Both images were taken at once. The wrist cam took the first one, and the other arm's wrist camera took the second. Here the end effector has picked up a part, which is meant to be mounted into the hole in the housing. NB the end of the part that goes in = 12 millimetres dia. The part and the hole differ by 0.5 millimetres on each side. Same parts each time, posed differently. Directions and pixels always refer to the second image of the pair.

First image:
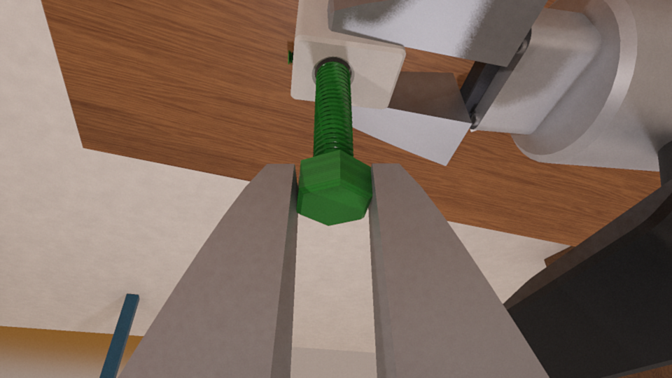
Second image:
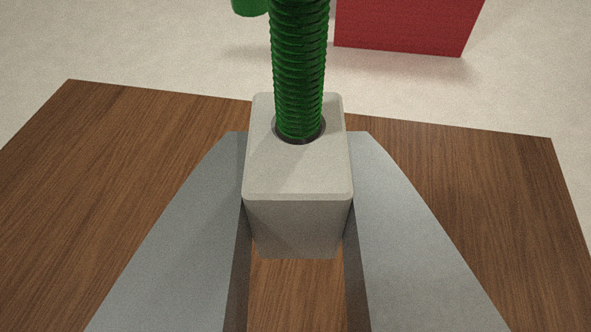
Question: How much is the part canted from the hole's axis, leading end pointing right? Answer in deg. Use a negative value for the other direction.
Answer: 0
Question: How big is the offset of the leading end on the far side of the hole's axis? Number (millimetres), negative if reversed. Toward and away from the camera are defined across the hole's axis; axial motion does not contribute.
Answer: 0.0
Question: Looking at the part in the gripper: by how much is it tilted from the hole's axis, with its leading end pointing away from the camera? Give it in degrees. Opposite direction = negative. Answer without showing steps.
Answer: 0
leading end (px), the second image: (298, 123)
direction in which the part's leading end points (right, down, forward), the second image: [0.00, 0.59, 0.80]

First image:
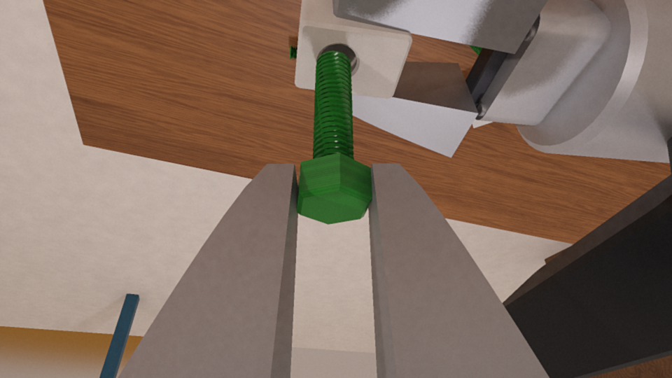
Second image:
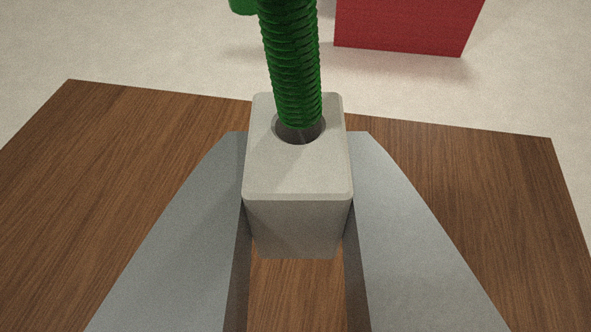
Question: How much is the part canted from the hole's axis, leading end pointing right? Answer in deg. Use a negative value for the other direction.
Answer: 6
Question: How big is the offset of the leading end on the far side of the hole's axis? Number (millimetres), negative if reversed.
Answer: 1.7
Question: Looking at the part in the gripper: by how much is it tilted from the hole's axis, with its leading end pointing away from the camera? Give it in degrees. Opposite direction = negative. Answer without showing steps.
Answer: 1
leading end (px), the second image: (300, 114)
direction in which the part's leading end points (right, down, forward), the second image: [0.10, 0.58, 0.81]

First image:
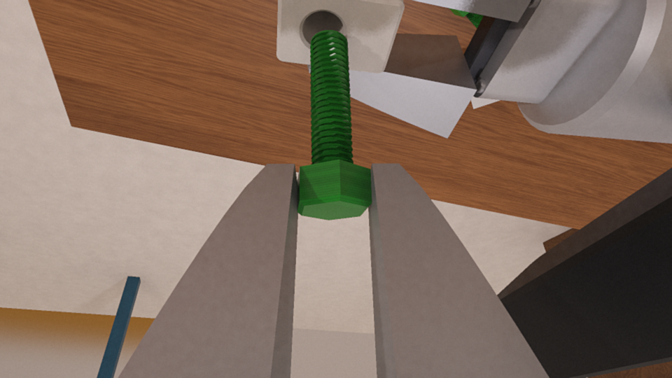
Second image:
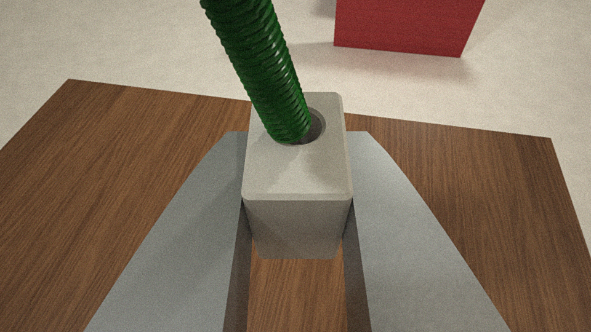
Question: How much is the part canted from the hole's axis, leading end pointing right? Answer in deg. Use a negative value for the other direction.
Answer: 14
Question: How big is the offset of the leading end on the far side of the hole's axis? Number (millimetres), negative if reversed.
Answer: -2.1
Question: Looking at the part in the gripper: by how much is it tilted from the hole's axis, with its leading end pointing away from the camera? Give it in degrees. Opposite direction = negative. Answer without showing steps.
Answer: 4
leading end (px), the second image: (289, 126)
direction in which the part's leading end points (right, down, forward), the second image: [0.25, 0.52, 0.81]

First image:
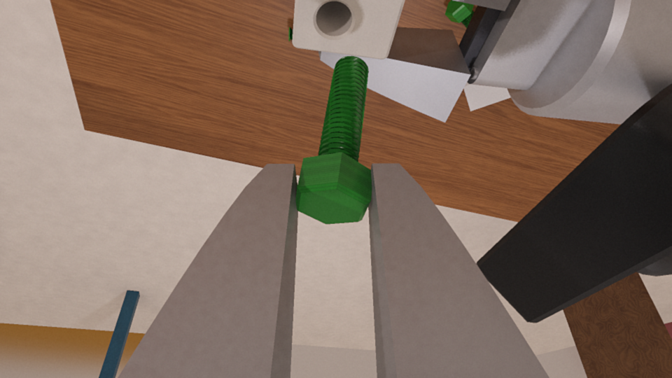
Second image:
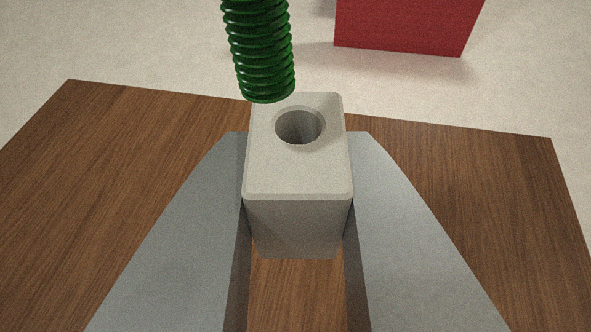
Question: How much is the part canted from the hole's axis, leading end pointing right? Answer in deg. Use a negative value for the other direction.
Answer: 4
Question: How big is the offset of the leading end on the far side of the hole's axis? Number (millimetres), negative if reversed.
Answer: -6.5
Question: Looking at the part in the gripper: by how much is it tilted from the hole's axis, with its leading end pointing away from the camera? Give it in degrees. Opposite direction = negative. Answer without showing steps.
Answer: -7
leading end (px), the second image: (268, 88)
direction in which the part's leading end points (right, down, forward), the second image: [0.08, 0.68, 0.73]

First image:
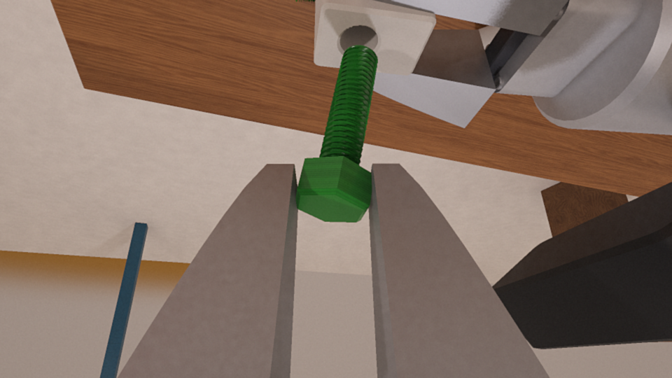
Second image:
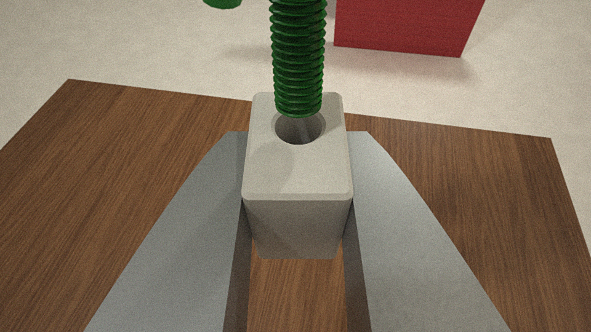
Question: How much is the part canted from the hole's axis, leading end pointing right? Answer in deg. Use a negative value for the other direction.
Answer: 0
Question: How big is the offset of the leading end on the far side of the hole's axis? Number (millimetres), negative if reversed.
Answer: -0.2
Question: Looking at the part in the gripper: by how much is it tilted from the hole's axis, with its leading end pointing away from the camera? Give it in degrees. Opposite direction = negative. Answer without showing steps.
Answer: -10
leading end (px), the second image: (298, 105)
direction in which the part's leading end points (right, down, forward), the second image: [0.01, 0.73, 0.68]

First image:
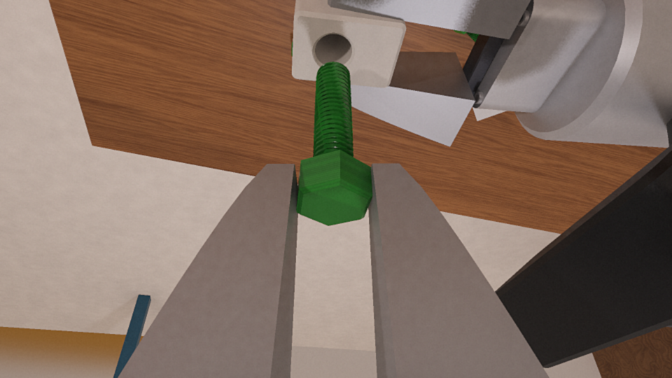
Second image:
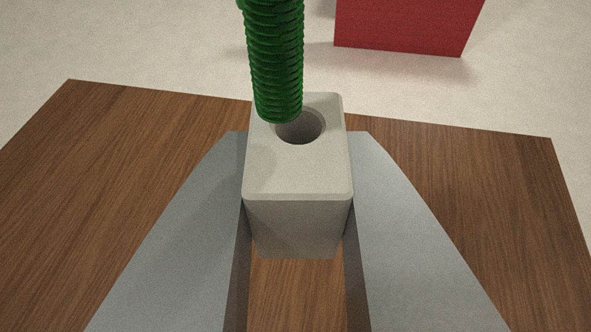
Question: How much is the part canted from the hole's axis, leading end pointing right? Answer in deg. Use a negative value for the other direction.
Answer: 0
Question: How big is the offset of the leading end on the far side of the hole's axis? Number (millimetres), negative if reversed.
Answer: -0.3
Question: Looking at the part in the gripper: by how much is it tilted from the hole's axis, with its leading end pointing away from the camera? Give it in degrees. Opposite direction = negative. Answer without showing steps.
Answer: 0
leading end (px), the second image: (279, 108)
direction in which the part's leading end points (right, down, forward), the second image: [0.00, 0.59, 0.80]
